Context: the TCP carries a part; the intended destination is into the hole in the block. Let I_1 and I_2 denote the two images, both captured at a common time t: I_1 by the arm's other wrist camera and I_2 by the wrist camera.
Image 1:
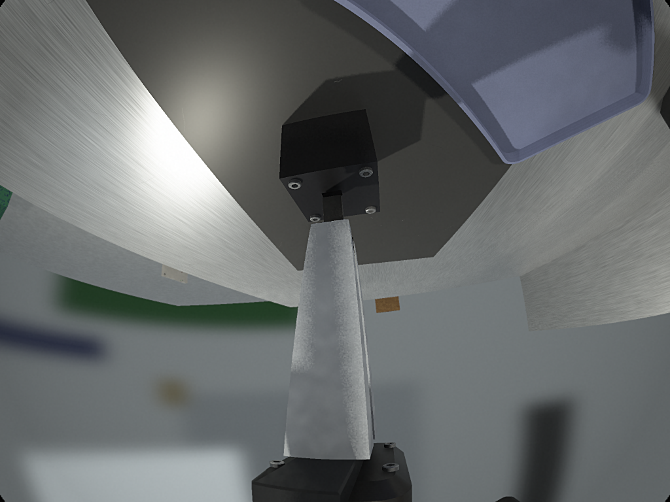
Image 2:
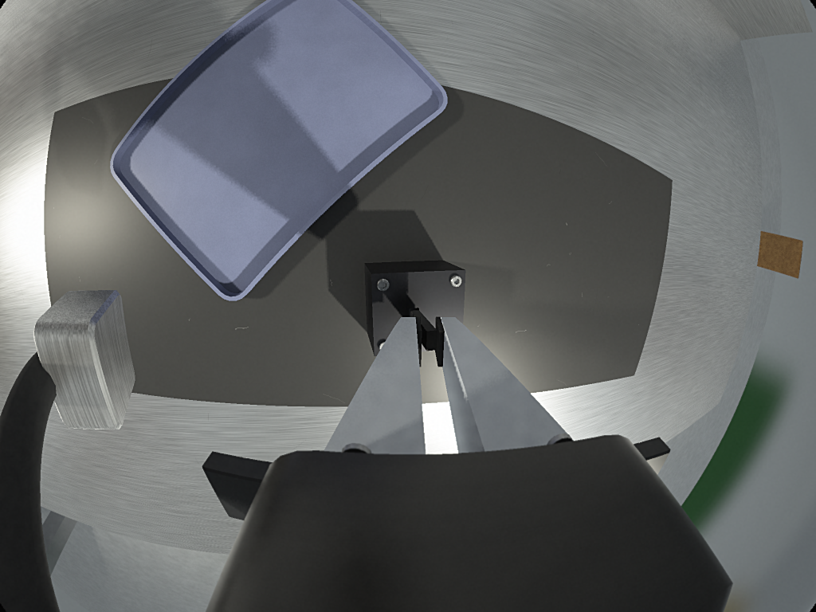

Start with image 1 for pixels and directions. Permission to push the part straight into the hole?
Yes. It's lined up and straight, so push it straight in.

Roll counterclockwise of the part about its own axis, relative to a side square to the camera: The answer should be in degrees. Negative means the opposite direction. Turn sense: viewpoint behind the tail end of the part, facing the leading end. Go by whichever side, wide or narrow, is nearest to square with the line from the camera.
9
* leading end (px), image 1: (332, 198)
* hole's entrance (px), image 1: (332, 194)
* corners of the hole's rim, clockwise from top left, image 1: (321, 193), (341, 189), (342, 195), (323, 198)
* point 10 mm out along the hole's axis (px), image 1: (333, 211)
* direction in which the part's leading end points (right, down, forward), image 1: [-0.07, -0.95, 0.31]
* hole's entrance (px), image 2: (414, 317)
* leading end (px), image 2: (414, 319)
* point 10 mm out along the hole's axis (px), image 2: (419, 323)
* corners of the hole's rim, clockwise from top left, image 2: (408, 308), (419, 307), (419, 325), (408, 326)
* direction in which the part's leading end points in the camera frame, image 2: [-0.24, -0.29, 0.93]
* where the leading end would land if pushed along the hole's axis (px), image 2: (413, 317)
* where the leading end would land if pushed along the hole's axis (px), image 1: (331, 194)
